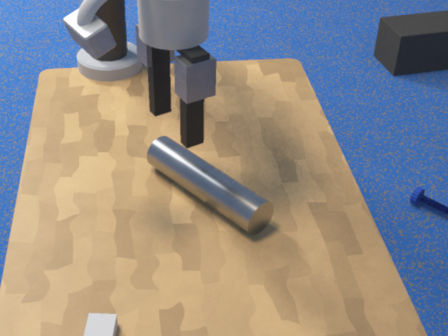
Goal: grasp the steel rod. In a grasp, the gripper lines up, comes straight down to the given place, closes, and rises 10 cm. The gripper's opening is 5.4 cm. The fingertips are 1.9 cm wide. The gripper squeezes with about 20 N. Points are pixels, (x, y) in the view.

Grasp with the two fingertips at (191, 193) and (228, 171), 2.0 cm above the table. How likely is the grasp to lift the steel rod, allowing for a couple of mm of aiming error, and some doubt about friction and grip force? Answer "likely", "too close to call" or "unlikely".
too close to call
